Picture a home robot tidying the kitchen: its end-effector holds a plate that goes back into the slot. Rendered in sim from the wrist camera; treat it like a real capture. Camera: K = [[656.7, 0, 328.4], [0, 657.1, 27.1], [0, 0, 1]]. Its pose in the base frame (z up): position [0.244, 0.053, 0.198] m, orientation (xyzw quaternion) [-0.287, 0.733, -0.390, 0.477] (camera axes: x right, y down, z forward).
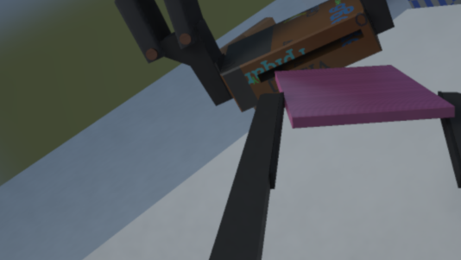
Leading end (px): [333, 71]
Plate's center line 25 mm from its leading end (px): [344, 83]
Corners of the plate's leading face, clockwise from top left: [275, 71], [390, 64], [391, 72], [275, 79]
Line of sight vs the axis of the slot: 22.0 degrees
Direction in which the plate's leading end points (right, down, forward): [-0.14, -0.10, 0.99]
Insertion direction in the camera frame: [-0.04, -0.33, 0.94]
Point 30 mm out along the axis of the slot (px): [311, 88]
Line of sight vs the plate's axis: 12.7 degrees
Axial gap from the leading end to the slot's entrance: 11 mm
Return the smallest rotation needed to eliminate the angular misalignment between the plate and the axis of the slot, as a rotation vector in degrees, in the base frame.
[-3, -9, -12]
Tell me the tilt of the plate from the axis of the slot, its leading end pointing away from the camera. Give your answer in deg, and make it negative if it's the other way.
+13.4
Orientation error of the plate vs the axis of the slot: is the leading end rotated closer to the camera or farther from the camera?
Farther
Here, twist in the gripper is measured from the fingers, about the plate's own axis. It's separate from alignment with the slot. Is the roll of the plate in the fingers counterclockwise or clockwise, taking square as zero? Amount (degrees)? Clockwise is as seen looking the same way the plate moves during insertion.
1.5 degrees counterclockwise
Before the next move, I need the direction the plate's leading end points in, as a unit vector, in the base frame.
[0.97, -0.23, -0.09]
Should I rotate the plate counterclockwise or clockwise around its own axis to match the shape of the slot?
Counterclockwise
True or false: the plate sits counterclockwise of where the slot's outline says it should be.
False.
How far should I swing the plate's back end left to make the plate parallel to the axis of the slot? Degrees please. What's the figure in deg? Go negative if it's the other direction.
+6.7
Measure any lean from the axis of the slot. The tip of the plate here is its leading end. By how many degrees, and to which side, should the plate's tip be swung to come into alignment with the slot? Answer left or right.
6.7 degrees, right
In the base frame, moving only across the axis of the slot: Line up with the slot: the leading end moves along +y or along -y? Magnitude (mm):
6 mm +y
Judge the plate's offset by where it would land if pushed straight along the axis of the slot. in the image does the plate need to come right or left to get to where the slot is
left
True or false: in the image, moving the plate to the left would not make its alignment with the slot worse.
True
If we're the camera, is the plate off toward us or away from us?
away from us
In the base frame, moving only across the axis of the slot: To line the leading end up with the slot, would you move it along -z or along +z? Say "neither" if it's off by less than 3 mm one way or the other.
+z
